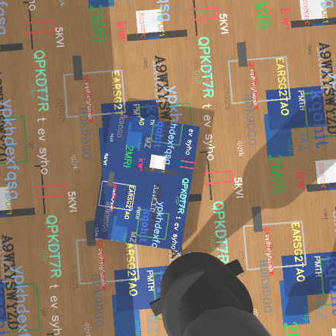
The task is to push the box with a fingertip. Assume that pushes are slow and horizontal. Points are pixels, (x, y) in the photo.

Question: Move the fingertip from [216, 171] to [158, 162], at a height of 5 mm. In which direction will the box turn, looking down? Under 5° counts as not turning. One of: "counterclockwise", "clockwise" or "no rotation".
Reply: counterclockwise
